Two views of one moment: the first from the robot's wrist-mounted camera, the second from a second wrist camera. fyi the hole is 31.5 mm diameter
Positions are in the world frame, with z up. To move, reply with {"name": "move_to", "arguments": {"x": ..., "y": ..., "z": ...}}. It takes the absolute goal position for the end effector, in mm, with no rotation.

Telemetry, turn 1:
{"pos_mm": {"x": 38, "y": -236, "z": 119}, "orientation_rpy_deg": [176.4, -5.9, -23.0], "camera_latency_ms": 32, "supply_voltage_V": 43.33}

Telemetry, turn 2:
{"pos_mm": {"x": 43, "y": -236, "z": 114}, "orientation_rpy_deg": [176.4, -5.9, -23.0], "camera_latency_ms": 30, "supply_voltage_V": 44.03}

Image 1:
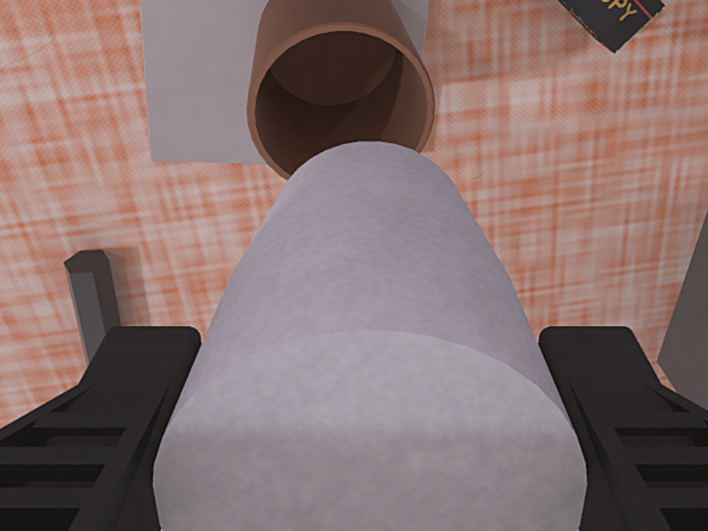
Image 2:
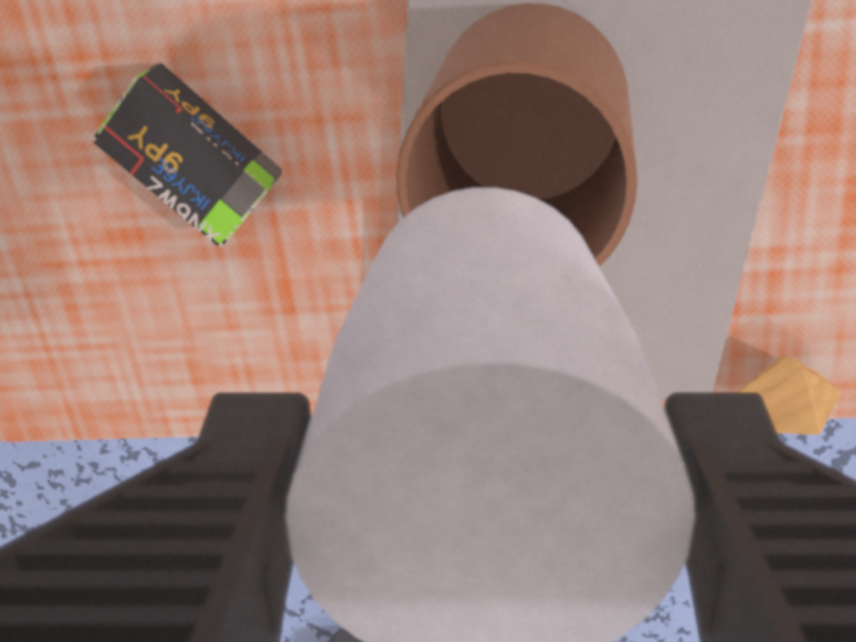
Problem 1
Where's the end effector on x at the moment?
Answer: 43
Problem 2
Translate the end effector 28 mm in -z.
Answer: {"name": "move_to", "arguments": {"x": 43, "y": -236, "z": 86}}
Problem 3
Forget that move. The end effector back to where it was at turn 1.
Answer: {"name": "move_to", "arguments": {"x": 38, "y": -236, "z": 119}}
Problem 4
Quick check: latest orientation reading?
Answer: [176.4, -5.9, -23.0]
